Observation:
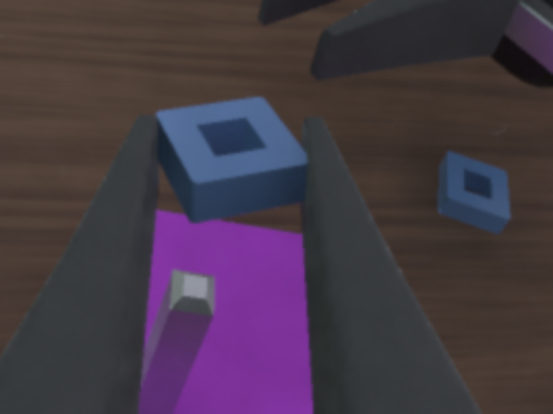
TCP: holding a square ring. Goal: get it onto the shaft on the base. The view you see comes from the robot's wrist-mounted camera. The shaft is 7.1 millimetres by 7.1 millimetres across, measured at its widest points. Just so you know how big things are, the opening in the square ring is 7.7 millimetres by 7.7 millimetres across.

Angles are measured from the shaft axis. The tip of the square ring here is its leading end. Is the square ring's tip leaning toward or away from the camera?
It's leaning toward the camera.

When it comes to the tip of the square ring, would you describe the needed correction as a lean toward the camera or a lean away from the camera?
Away

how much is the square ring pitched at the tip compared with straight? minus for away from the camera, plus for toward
+10°

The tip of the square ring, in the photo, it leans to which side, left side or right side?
right

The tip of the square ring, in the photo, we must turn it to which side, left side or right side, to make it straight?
left

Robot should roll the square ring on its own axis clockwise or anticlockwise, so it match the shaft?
clockwise

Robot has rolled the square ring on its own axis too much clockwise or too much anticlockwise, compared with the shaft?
anticlockwise

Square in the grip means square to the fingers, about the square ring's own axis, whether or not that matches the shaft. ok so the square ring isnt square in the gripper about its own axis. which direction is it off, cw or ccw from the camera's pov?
ccw

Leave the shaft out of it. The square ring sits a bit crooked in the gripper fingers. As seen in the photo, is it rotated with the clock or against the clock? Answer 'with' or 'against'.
against

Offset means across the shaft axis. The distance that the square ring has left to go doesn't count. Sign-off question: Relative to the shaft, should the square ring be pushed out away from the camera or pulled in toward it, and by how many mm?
Out away from the camera, 2.6 mm

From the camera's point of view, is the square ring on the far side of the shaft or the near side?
The near side

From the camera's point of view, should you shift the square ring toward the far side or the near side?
The far side

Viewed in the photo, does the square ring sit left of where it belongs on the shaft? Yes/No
Yes

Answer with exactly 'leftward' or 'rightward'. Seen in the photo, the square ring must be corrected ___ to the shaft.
rightward
